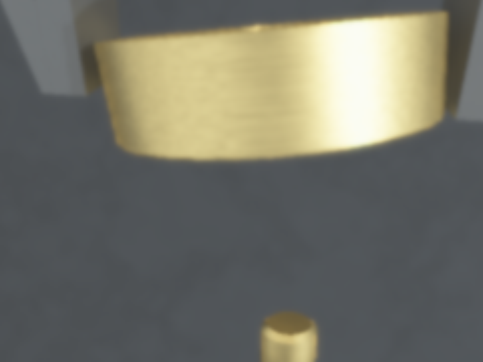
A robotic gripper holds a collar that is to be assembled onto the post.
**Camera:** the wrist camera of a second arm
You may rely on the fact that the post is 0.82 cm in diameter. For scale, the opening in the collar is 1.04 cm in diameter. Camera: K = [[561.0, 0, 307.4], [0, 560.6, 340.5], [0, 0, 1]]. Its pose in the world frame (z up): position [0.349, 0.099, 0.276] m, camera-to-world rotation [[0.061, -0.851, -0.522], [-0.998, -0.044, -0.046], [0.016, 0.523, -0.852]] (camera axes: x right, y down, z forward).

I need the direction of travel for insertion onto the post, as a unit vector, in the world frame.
[-1.00, 0.00, -0.05]

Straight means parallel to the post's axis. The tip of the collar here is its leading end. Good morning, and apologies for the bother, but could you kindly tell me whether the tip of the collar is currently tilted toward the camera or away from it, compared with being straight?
Toward

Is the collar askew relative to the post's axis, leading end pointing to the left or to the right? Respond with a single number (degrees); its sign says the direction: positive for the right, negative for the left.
+8

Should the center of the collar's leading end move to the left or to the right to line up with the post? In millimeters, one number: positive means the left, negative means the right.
-2

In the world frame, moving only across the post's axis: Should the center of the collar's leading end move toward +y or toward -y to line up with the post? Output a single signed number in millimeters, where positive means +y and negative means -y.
-2

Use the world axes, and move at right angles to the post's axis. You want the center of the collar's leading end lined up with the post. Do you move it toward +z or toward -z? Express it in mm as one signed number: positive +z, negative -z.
0

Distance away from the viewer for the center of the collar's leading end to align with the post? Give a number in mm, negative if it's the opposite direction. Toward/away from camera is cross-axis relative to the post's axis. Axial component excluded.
0

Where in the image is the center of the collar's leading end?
(280, 122)

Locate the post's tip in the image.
(289, 323)

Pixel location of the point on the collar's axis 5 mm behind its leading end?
(276, 76)

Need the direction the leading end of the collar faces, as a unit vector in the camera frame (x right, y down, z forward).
[0.08, 0.86, 0.50]

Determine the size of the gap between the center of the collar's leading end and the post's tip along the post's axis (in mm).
28

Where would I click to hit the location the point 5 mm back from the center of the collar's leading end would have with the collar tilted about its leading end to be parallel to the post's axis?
(282, 76)

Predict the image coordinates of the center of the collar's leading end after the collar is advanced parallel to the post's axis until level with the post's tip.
(274, 322)
